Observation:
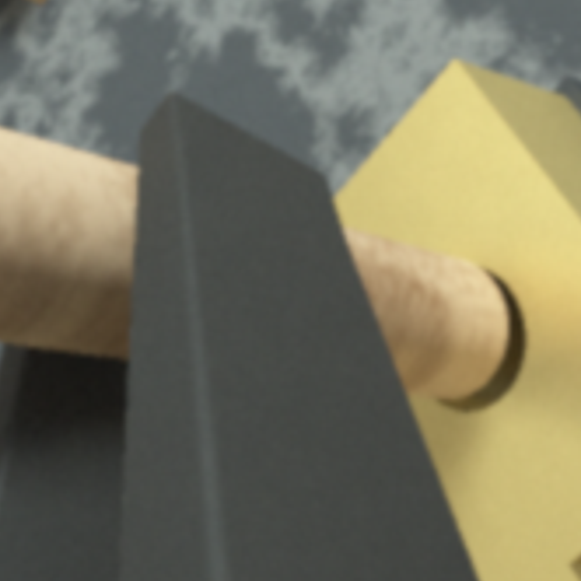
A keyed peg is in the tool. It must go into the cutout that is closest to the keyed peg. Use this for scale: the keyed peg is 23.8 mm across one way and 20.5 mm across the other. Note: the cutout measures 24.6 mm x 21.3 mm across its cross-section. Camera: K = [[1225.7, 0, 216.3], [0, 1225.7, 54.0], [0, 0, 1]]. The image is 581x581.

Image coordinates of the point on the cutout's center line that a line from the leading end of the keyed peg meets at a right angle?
(455,336)
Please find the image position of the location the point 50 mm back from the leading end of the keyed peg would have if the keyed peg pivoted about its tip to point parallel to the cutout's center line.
(194,298)
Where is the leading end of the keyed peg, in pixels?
(449,328)
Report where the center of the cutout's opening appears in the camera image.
(465,337)
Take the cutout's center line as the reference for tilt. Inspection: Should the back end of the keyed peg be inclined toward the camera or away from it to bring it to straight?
The back end should be inclined 5.9° away from the camera.
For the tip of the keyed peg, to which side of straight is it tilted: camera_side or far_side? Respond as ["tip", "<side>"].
["tip", "far_side"]
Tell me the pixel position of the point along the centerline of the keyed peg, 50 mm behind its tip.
(226,282)
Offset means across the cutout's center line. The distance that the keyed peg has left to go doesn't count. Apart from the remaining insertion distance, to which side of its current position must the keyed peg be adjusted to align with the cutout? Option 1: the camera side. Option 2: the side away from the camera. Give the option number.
1
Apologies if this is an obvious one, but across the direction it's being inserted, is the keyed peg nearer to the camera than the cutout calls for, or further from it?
further
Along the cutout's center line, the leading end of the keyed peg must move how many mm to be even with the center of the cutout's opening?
2 mm
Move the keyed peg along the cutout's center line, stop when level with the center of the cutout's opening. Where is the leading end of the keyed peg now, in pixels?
(459,329)
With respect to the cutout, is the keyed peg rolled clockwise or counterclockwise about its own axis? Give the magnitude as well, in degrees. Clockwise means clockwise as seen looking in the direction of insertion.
counterclockwise, 0.3°
